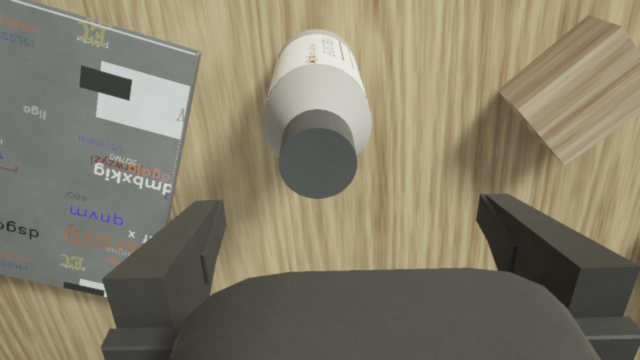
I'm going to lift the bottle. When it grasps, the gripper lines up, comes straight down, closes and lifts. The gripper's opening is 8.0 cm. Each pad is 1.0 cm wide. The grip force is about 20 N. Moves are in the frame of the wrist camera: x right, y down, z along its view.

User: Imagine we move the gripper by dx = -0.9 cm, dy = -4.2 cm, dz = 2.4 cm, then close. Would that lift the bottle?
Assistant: No.

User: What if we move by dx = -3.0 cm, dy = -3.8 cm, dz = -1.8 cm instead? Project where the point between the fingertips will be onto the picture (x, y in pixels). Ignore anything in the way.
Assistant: [249, 78]

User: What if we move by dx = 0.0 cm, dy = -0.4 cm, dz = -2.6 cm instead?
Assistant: [357, 199]
